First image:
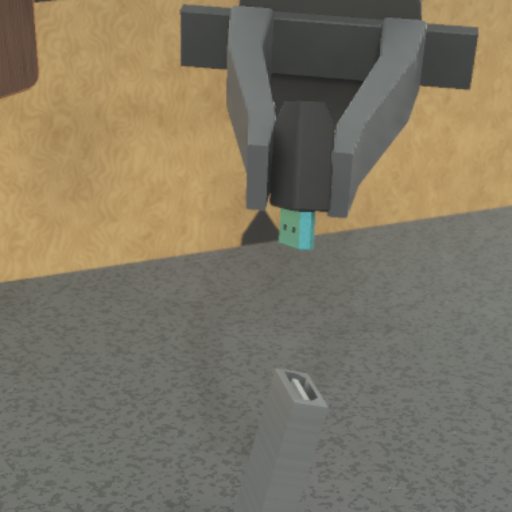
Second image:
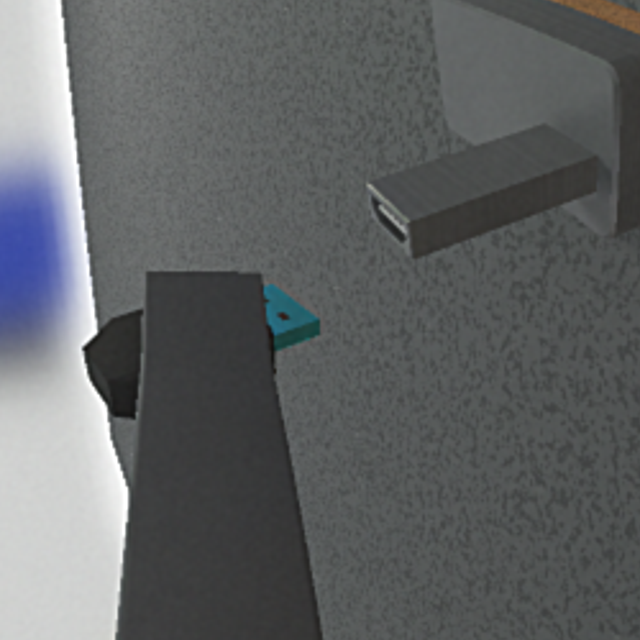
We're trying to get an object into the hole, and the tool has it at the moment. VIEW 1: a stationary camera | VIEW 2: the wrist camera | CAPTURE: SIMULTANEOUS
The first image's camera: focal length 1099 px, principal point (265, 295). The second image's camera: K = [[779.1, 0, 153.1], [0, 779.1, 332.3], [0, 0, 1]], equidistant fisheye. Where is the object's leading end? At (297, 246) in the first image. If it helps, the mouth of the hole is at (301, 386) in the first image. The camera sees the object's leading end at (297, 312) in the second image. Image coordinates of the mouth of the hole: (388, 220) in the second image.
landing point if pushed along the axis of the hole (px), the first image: (268, 348)

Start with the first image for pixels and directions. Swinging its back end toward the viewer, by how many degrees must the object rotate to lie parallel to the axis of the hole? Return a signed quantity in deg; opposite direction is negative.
+8

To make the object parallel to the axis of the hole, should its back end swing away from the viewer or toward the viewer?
toward
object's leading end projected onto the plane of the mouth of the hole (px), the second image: (441, 258)
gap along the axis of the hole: 0.026 m
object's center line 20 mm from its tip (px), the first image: (301, 161)

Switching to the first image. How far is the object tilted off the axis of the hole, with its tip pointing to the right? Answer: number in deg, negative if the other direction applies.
+14
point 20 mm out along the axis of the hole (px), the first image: (326, 305)
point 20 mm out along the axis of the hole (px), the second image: (291, 254)

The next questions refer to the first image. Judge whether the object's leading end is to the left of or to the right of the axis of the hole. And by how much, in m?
0.010 m left

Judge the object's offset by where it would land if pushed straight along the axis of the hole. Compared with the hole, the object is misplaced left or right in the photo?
Left
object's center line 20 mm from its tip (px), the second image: (183, 352)

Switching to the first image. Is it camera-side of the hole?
No.

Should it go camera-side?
Yes.
